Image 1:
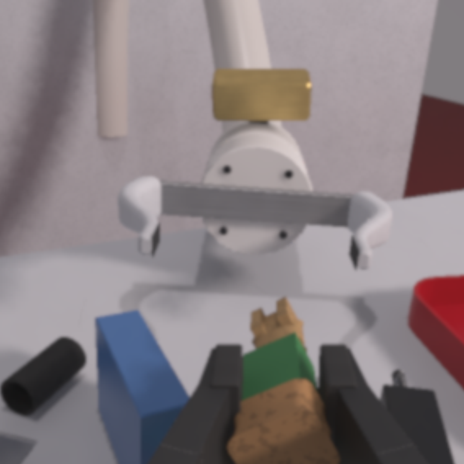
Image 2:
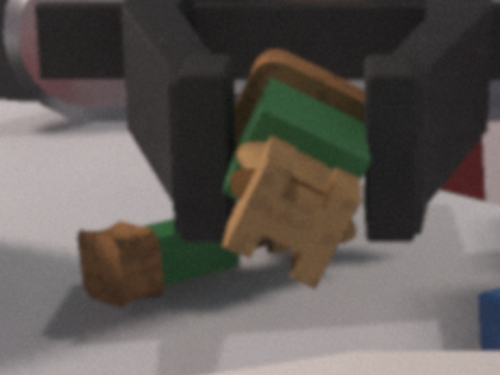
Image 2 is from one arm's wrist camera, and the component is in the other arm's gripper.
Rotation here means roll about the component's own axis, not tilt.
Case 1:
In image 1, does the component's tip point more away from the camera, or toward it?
Away

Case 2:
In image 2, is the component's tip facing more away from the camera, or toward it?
Toward

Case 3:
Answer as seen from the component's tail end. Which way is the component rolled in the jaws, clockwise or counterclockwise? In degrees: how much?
26.5° counterclockwise
